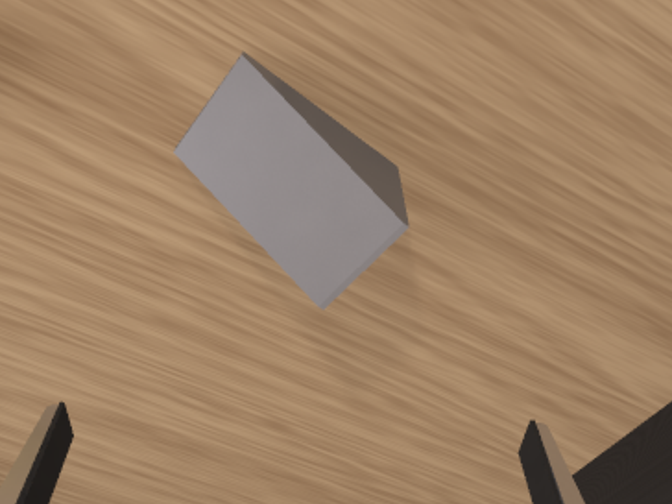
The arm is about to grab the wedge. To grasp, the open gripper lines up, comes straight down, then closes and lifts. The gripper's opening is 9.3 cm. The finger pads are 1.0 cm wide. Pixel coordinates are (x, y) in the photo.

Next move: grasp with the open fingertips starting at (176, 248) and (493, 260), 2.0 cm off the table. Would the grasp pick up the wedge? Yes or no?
No
